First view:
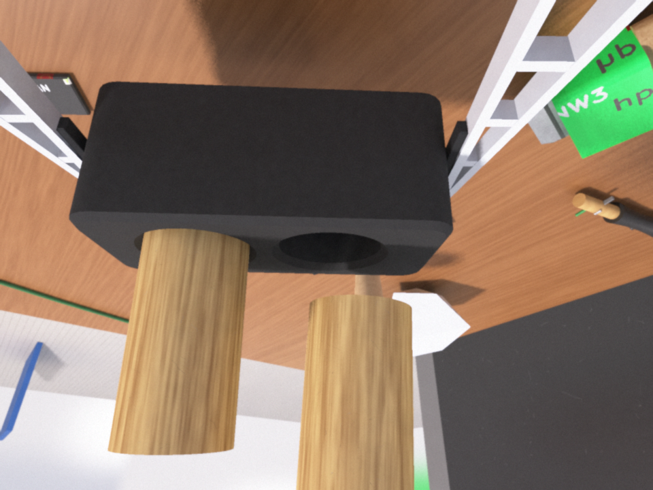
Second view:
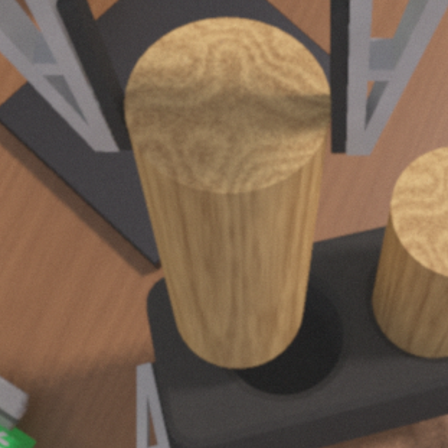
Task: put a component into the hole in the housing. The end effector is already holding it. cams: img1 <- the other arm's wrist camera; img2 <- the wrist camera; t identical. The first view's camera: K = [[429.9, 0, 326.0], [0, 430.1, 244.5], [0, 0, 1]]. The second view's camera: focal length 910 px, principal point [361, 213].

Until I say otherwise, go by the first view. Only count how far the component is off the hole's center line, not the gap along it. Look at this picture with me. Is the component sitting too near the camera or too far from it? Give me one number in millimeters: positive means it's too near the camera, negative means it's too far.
-4.9 mm
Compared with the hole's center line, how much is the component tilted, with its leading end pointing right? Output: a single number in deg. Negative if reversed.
+3
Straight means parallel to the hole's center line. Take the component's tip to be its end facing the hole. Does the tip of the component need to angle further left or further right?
Further left
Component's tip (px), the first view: [360, 307]
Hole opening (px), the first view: [329, 254]
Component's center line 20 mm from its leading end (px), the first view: [358, 381]
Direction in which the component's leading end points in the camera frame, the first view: [0.06, -0.93, 0.36]
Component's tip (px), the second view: [239, 305]
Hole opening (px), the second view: [283, 333]
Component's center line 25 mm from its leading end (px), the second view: [237, 264]
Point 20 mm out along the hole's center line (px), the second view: [281, 305]
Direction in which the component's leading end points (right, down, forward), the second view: [-0.10, 0.42, 0.90]
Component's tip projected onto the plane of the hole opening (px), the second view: [243, 325]
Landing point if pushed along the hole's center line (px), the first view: [359, 259]
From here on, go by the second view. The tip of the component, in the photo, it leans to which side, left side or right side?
left
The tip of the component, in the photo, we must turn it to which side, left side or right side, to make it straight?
right
